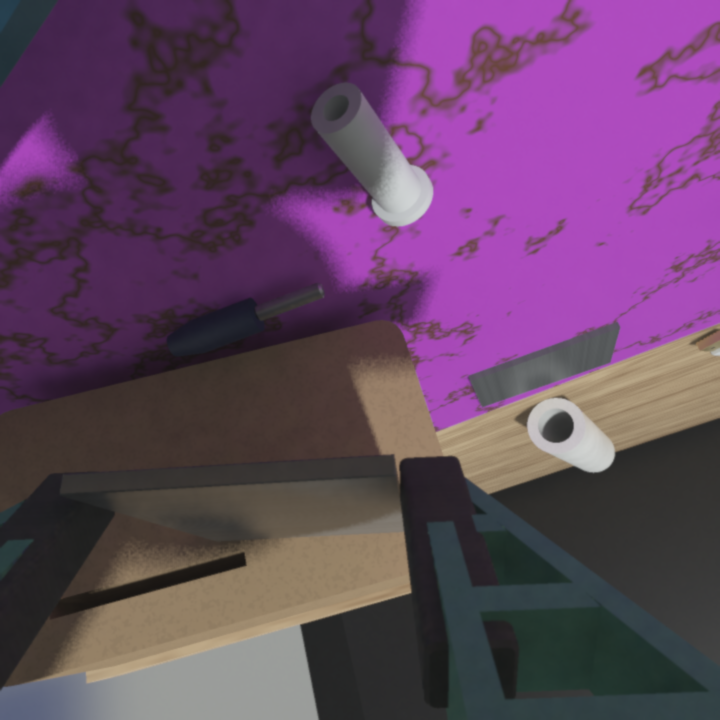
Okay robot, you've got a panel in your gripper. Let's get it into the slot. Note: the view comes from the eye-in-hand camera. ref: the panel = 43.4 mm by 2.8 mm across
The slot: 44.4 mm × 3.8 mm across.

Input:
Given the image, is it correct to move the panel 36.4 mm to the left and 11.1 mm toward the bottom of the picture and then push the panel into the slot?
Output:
Not yet. Swing the panel's rear end 4° to the right, pivoting on its leading end. Twist it 12° anticlockwise, as seen from its rear end. Then make that move, and slide it straight in.
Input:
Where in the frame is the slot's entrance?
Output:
(148, 583)
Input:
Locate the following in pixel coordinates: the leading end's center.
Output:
(310, 530)
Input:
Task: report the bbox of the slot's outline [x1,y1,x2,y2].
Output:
[49, 548, 246, 619]
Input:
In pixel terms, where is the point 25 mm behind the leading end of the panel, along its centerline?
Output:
(286, 515)
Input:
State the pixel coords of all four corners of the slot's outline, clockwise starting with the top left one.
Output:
(49, 601), (244, 548), (246, 565), (49, 619)
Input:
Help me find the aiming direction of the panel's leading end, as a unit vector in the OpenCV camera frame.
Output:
[0.09, 0.39, 0.92]
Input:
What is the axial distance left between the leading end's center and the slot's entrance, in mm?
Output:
2.4
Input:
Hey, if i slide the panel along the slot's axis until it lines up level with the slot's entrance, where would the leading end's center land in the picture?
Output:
(311, 531)
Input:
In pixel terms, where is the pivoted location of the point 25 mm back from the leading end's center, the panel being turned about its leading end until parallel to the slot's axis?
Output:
(295, 512)
